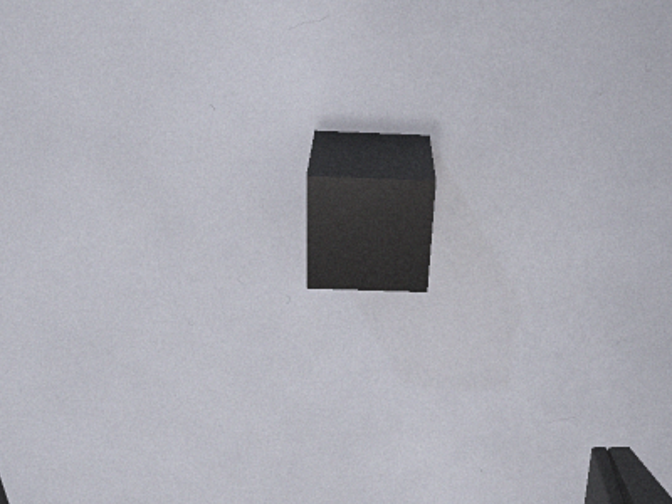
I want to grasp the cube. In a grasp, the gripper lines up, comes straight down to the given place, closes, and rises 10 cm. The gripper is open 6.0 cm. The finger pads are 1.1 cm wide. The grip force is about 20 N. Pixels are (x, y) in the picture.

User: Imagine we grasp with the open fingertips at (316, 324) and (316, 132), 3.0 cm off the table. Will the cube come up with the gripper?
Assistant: Yes.
